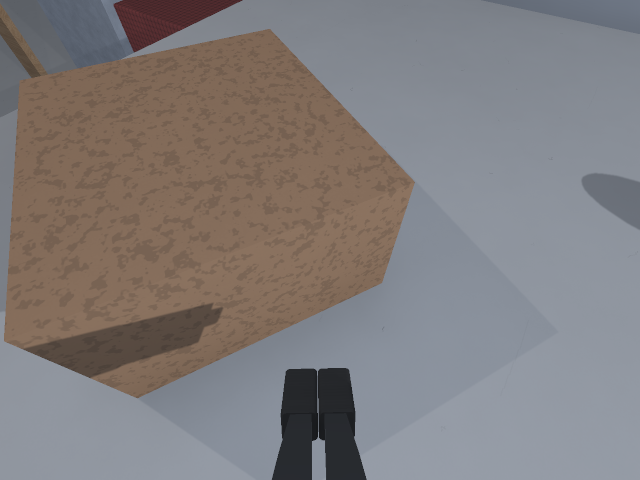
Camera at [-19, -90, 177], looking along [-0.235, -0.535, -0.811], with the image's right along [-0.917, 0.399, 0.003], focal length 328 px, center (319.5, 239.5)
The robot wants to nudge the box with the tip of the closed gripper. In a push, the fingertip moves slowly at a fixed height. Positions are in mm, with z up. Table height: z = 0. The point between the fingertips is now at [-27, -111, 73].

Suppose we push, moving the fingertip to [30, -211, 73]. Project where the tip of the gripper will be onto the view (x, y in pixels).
[98, 206]

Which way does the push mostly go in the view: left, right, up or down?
left

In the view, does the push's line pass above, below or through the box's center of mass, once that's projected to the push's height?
Below it

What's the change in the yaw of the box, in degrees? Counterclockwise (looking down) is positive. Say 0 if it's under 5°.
-28

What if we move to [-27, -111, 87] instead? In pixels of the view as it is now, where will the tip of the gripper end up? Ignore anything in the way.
[317, 369]

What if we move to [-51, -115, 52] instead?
[370, 356]

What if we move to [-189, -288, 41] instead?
[418, 83]

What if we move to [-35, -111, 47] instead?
[335, 390]
